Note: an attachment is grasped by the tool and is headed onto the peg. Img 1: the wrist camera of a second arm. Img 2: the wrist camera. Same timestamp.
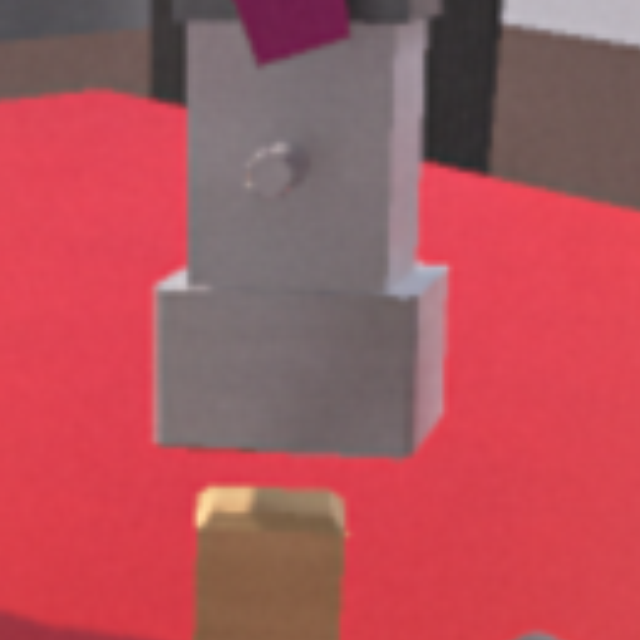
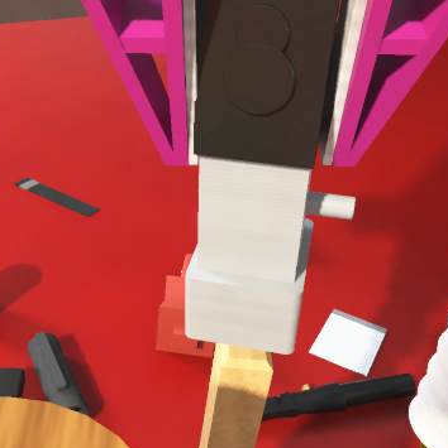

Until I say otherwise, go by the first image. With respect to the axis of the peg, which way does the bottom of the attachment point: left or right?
Right
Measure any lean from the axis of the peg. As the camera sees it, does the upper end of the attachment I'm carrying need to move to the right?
Yes
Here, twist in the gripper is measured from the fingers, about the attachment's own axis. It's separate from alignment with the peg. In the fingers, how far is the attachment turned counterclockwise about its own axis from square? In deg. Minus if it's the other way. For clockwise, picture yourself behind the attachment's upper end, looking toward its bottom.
-11.8
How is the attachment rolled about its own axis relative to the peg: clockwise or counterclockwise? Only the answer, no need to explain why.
Clockwise
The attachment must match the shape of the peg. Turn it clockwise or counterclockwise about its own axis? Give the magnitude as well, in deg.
Counterclockwise, 12.3°
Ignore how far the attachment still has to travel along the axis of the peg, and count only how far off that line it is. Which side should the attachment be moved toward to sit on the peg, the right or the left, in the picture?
left
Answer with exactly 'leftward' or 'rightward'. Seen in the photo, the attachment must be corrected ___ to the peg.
leftward
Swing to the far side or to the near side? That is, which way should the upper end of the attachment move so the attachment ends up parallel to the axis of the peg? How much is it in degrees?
Near side, 5.0°
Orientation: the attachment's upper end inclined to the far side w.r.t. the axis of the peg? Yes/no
Yes
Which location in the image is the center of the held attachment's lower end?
x=301, y=432
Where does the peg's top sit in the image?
x=271, y=500
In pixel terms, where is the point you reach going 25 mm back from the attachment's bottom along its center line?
x=308, y=71
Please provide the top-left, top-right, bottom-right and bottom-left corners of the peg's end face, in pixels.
x=213, y=486, x=329, y=490, x=331, y=514, x=212, y=510
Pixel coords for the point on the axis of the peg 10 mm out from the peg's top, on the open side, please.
x=278, y=366
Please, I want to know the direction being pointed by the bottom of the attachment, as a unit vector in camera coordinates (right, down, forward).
[0.01, 0.92, 0.39]
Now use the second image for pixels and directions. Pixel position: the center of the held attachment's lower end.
x=248, y=306
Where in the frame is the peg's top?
x=246, y=339
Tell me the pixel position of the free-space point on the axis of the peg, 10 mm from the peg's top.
x=256, y=288
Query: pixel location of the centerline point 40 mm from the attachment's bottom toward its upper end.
x=270, y=38
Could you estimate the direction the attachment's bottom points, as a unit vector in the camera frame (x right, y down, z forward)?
[-0.03, 0.79, 0.61]
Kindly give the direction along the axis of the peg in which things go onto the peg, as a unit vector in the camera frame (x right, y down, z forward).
[-0.12, 0.81, 0.58]
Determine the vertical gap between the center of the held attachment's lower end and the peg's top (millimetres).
5.1 mm
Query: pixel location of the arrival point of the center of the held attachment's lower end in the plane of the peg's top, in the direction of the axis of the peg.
x=243, y=331
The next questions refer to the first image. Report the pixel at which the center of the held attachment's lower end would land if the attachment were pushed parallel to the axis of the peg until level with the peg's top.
x=297, y=499
